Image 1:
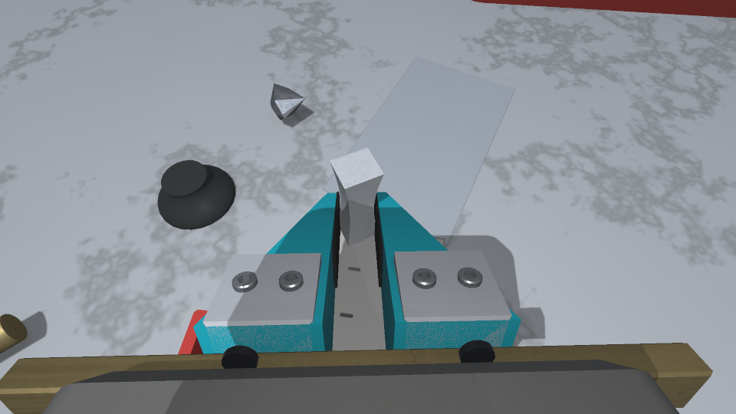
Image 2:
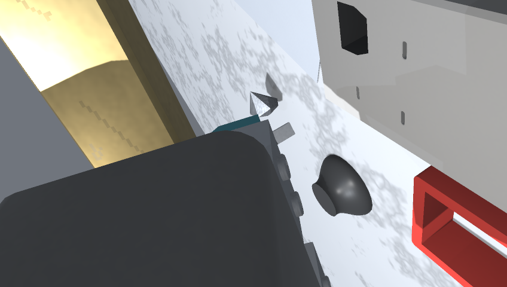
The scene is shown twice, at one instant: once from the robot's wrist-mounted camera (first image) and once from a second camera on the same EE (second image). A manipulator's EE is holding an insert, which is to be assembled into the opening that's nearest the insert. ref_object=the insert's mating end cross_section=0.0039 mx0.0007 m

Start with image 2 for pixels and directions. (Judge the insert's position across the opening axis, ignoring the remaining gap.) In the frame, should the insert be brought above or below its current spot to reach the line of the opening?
Below

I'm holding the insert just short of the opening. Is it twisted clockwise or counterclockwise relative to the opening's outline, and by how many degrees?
Counterclockwise, 33 degrees.

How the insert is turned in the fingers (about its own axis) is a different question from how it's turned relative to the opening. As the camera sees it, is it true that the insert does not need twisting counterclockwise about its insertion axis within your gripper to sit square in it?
Yes

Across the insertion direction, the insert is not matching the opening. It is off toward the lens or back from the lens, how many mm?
Toward the lens, 1.0 mm.
